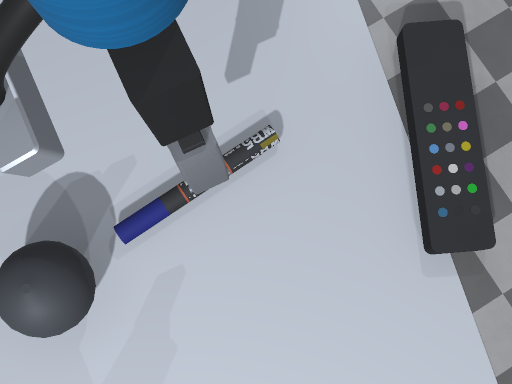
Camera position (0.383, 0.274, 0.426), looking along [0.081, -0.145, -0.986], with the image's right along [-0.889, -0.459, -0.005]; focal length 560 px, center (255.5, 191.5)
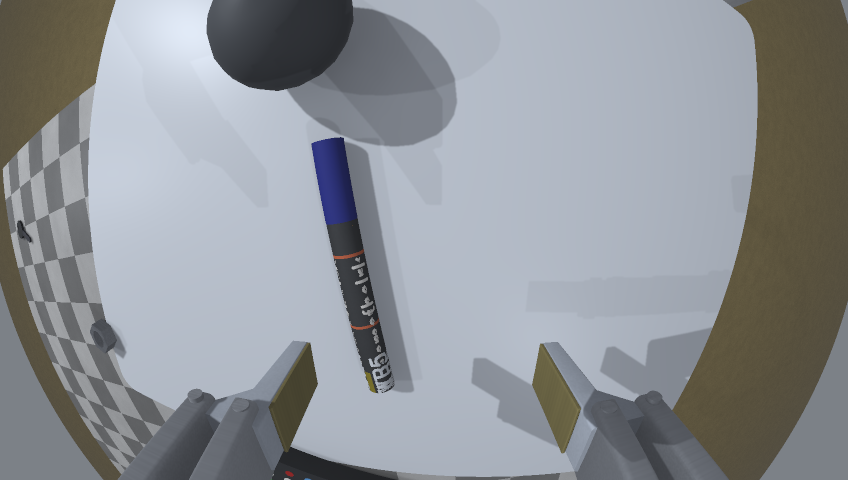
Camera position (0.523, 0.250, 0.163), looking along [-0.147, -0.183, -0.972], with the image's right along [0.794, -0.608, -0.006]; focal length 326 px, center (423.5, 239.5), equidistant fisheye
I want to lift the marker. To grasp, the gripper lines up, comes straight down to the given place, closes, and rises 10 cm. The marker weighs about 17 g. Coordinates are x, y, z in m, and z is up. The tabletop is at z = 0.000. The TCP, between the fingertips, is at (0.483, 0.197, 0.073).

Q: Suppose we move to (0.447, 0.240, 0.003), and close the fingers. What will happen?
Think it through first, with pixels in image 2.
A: Open fingertips: (261, 265) and (394, 268)
Their height above the table: 0.003 m
Way in: clear.
The fingers overlap it by 0.013 m from their tips.
Width at the pads: 0.015 m
Once gripped, the pads press on it head-on.
Weight: about 17 g
Center of mass: (353, 276), 0.003 m horizontally from the middle of where it's gripped
The pads can hold that.
Answer: It's held firmly, and lifts cleanly.

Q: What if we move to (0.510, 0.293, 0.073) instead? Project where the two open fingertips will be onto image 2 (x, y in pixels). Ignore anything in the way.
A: (196, 98) and (431, 71)

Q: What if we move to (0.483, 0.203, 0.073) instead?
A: (303, 352) and (528, 354)

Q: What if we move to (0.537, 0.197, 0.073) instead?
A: (440, 278) and (654, 272)

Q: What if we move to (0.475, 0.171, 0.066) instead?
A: (353, 406) and (542, 402)

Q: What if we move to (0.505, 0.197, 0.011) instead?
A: (383, 271) and (534, 270)

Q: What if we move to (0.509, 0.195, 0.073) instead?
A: (374, 332) and (599, 325)

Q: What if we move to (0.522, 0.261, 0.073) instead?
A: (269, 139) and (533, 136)
